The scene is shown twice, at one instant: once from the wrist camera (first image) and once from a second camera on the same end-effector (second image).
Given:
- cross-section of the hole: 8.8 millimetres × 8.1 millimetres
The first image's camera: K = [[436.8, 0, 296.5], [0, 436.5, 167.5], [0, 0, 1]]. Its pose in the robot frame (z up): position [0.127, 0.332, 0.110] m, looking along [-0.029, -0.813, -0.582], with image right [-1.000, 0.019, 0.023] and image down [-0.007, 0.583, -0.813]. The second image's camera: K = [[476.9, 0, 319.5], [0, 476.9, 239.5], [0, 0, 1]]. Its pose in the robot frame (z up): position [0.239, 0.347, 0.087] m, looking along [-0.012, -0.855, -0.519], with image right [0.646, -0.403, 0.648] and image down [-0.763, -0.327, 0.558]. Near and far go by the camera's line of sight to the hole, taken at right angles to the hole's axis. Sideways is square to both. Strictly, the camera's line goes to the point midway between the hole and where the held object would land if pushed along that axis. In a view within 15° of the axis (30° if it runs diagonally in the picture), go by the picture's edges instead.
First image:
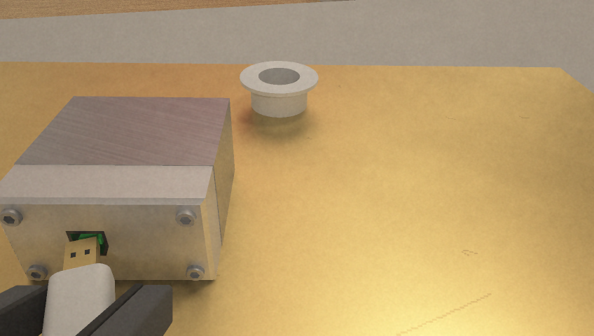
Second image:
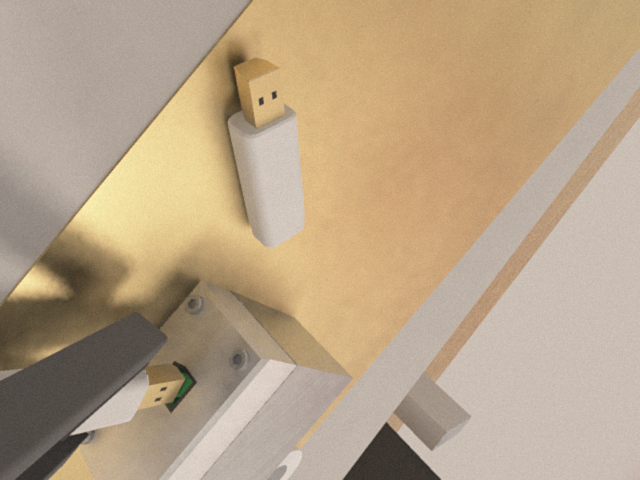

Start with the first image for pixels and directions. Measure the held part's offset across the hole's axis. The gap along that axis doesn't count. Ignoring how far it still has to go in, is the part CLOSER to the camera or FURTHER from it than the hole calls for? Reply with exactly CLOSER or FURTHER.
FURTHER
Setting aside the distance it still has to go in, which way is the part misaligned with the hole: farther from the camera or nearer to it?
Farther
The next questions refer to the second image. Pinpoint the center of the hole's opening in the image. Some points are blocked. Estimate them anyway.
x=174, y=384
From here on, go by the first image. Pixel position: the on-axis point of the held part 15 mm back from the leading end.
x=82, y=288
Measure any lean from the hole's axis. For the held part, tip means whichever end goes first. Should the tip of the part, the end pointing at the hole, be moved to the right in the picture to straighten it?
Yes
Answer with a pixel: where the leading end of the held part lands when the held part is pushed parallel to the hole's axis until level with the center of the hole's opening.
x=86, y=244
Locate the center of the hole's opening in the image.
x=89, y=243
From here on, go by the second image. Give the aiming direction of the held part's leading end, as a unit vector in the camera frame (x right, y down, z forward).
[0.60, 0.08, 0.80]
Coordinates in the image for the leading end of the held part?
x=173, y=380
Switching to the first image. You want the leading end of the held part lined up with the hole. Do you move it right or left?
Right
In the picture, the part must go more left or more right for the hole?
More right
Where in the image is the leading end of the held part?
x=84, y=247
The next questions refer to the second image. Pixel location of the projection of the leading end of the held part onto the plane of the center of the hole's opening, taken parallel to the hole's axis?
x=176, y=380
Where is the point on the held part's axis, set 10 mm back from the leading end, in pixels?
x=139, y=386
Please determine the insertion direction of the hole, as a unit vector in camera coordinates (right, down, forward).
[0.40, 0.33, 0.85]
